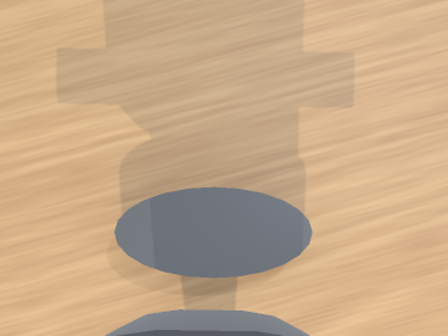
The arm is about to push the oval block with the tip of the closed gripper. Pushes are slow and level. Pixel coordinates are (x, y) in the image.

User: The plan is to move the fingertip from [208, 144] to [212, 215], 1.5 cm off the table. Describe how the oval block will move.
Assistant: It slides along with almost no turn.
